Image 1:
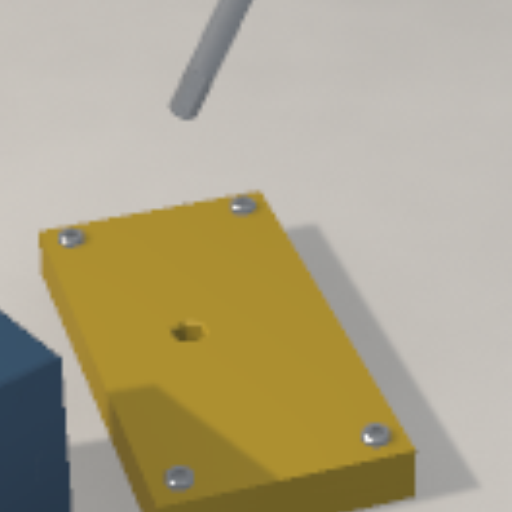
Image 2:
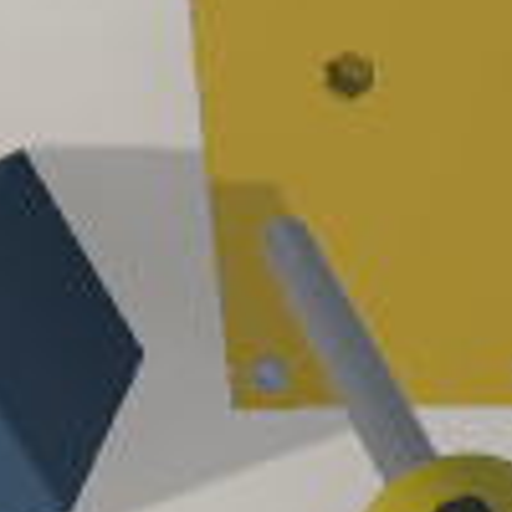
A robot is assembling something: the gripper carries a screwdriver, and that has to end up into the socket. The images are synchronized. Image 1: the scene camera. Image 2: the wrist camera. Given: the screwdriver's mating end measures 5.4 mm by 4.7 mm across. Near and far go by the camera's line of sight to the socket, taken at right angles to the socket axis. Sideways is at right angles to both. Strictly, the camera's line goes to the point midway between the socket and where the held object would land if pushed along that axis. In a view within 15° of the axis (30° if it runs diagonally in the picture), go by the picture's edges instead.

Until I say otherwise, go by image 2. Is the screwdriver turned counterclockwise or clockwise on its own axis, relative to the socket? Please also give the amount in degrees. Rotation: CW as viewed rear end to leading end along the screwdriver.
Unclear from this view: somewhere between 17 degrees clockwise and 13 degrees counterclockwise. A closer look or another angle would help.
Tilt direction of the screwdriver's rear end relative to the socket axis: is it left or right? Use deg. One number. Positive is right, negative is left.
24
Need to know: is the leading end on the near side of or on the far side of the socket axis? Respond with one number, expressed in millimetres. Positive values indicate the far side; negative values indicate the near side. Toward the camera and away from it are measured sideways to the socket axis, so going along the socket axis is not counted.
0
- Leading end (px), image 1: (181, 113)
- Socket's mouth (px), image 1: (189, 330)
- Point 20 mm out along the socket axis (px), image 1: (186, 242)
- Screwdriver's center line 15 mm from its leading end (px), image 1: (214, 44)
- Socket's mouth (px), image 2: (351, 77)
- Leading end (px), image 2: (281, 236)
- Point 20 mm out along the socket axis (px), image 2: (325, 136)
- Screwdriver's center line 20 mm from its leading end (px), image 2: (333, 328)
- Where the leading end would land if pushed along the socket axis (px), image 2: (351, 78)
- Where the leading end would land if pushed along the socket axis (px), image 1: (189, 331)
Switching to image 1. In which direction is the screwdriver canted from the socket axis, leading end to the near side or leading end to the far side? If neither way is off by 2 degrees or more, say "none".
none
